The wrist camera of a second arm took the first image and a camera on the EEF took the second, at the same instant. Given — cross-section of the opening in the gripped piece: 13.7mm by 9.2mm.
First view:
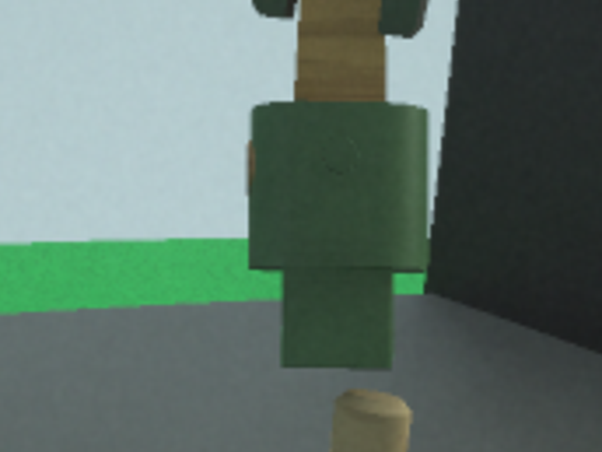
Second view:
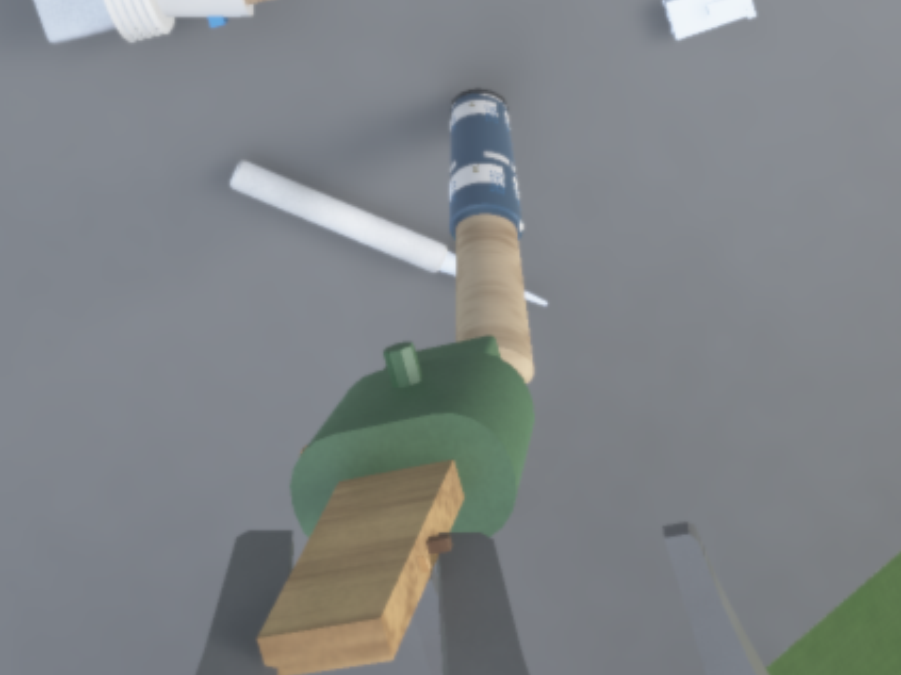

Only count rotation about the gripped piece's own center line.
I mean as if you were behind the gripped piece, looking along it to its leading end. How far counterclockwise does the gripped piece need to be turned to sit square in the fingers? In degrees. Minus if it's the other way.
-17
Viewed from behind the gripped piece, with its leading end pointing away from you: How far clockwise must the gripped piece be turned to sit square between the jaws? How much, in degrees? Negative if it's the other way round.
+17
